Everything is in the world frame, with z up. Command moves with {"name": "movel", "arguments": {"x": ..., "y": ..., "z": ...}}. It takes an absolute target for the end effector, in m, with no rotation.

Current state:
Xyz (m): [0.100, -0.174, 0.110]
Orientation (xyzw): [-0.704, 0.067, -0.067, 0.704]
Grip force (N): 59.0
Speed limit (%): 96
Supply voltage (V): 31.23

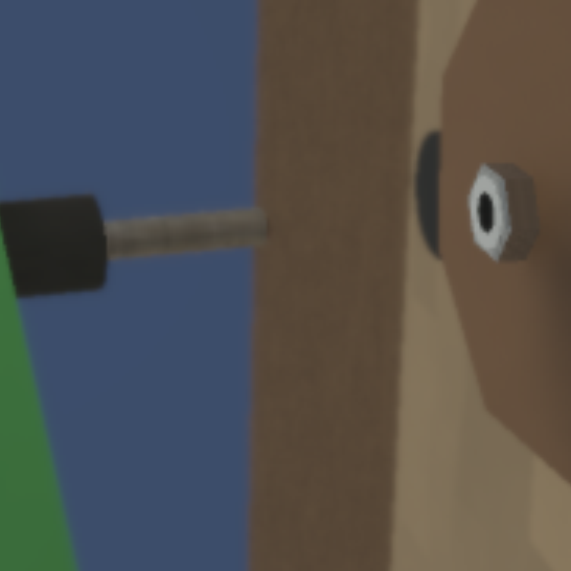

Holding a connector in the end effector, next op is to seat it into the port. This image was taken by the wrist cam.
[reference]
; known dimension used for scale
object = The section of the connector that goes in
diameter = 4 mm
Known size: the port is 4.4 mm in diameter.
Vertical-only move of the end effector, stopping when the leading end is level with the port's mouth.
{"name": "movel", "arguments": {"x": 0.100, "y": -0.174, "z": 0.086}}
